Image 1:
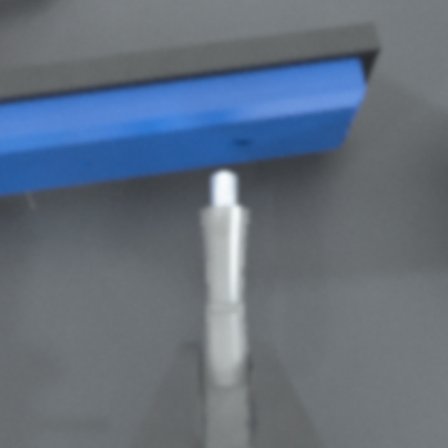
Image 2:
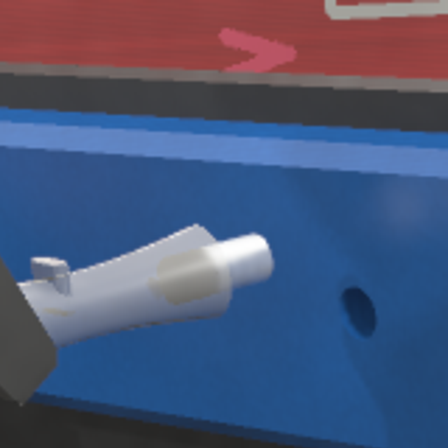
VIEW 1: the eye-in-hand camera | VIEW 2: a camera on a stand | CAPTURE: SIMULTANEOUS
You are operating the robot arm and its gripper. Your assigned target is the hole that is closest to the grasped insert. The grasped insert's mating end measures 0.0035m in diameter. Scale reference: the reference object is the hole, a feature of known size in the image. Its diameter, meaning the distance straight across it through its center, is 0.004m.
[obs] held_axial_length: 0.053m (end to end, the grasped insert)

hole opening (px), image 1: [239, 143]
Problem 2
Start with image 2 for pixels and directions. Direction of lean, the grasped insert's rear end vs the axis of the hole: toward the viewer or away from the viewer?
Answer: away
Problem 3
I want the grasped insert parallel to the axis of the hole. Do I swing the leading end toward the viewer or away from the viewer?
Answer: away
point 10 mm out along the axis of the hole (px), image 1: [250, 210]
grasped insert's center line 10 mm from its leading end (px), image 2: [145, 288]
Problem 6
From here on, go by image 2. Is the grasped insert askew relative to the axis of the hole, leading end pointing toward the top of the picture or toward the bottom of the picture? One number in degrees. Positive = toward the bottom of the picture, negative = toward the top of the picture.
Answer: 1
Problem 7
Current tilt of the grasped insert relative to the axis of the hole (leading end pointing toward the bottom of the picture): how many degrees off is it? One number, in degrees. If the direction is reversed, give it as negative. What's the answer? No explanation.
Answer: 1
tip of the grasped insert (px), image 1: [224, 176]
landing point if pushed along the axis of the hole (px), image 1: [218, 135]
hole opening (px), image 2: [357, 313]
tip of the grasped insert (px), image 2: [259, 257]
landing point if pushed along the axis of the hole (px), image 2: [319, 239]
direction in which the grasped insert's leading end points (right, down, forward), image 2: [0.80, -0.32, 0.50]
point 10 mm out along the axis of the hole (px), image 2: [257, 345]
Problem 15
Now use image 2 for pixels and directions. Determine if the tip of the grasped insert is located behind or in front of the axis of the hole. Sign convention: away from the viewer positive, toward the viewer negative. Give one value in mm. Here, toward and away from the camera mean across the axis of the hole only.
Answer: 2
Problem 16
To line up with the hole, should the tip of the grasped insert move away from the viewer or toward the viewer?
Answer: toward
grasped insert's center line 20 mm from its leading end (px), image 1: [225, 333]
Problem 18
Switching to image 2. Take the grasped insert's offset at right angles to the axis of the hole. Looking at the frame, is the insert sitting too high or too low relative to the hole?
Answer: Too high
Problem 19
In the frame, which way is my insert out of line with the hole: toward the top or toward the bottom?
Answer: top
